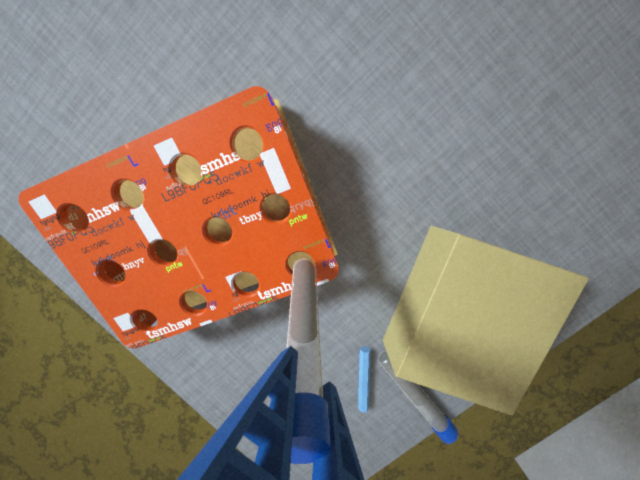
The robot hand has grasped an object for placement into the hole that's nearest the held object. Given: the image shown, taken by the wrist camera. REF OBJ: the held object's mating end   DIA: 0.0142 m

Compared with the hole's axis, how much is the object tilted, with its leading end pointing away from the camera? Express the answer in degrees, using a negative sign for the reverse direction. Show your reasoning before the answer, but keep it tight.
Leading end at [304, 266]
50 mm back along its center line: [303, 330]
If it were straight, that would be at [299, 313]
The difference has a component of 17.9 px away from the camera
At about 1.93 px/mm, that's 17.9 / 1.93 = 9.3 mm
Its tail end leans asin(9.3 / 50) = 11° that way, so its leading end points toward the camera
Answer: -11
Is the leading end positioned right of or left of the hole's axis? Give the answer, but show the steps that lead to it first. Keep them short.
Leading end at [304, 266], hole at [300, 264]
Gap along the axis ≈ 7.4 mm
Pushed straight in, it lands at [305, 261]
Its miss has a component of 4.4 px right
Scale that way ≈ 1.52 px/mm
Offset = 4.4 / 1.52 = 2.9 mm
Answer: Right
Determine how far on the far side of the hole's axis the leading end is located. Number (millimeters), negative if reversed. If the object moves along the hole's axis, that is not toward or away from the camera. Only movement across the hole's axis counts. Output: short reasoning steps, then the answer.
Leading end at [304, 266], hole at [300, 264]
Gap along the axis ≈ 7.4 mm
Pushed straight in, it lands at [305, 261]
Its miss has a component of 3.8 px toward the camera
Scale that way ≈ 1.4 px/mm
Offset = 3.8 / 1.4 = 2.7 mm
Answer: -2.7
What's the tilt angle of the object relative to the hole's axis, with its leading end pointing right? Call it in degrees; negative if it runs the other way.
-3
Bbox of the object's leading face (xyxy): [294, 257, 314, 274]
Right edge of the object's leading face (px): [314, 267]
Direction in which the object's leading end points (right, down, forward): [-0.03, -0.47, 0.88]
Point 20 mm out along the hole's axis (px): [298, 278]
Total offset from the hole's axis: 3.9 mm
